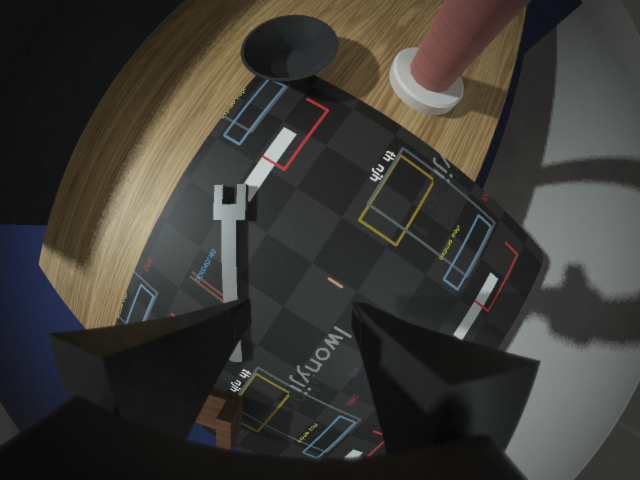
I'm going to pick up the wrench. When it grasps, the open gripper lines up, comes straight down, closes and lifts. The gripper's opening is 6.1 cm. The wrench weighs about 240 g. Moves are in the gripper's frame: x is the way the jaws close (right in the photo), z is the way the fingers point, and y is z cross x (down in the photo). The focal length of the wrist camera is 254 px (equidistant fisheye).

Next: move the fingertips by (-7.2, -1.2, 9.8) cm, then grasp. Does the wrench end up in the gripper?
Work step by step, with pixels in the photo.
Open fingertips: (209, 268) and (265, 270)
Their height above the table: 0.5 cm
Way in: clear.
The fingers overlap it by 0.5 cm from their tips.
Width at the pads: 1.5 cm
Once gripped, the pads press on it head-on.
Weight: about 240 g
Center of mass: (230, 268), 0.1 cm horizontally from the middle of where it's gripped
The pads can hold that.
Answer: Yes
